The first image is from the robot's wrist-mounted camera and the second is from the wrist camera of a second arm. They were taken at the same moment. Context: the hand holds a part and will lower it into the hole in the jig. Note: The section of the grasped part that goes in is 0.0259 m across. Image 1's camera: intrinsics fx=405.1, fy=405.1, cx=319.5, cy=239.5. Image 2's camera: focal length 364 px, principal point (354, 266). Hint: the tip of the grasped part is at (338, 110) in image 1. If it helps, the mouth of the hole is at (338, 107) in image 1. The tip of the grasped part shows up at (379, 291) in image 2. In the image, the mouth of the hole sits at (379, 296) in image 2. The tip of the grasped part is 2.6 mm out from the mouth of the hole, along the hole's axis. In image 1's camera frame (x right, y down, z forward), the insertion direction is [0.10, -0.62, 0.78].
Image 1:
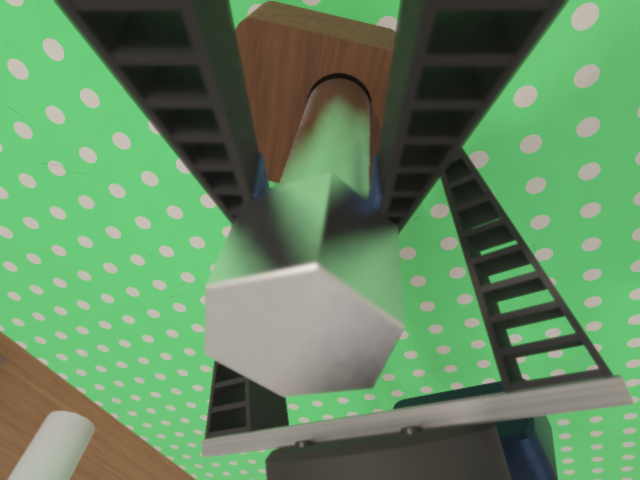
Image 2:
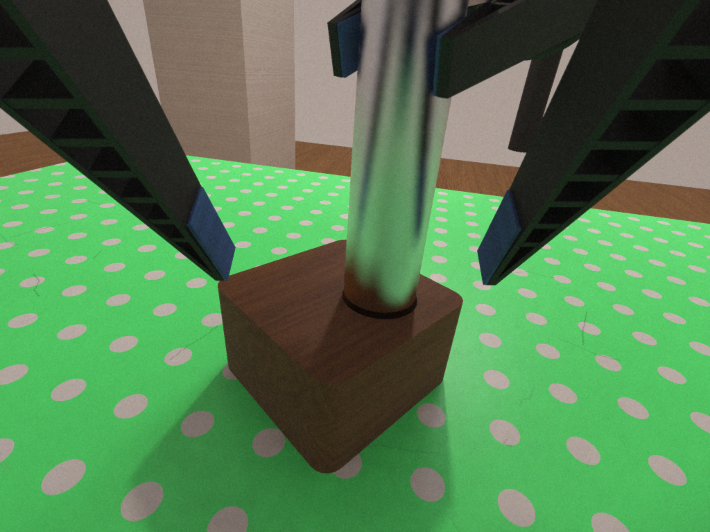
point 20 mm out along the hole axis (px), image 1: (335, 126)
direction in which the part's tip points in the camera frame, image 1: [0.10, -0.62, 0.77]
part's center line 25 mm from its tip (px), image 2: (387, 226)
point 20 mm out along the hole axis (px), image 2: (385, 246)
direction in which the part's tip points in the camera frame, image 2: [-0.07, 0.87, 0.48]
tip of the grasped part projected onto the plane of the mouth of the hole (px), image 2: (378, 296)
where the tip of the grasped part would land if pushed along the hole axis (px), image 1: (338, 108)
